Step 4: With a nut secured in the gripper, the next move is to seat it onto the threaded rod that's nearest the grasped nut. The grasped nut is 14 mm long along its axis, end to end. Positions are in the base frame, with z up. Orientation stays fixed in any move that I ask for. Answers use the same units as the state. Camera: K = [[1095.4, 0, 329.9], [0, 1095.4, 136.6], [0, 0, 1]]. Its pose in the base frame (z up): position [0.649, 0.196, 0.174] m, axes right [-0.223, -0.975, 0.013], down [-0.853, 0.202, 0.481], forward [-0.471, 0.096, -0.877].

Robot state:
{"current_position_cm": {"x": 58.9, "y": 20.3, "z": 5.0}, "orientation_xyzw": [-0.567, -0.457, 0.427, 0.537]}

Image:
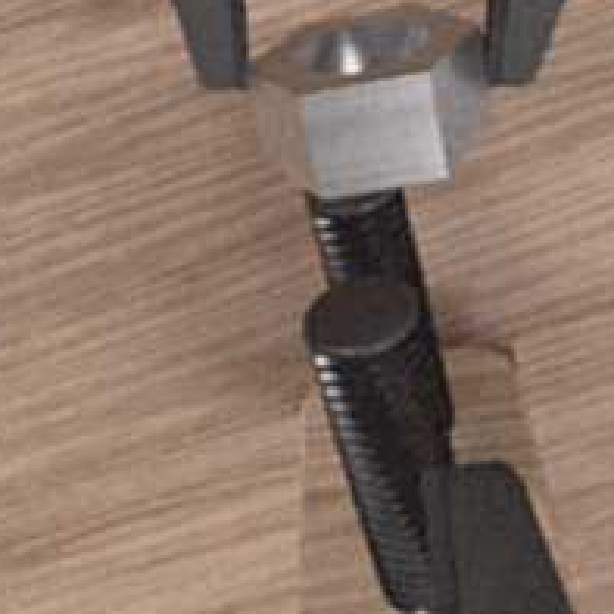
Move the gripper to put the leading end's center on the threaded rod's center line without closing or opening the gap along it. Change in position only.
{"x": 0.0, "y": 0.7, "z": 0.8}
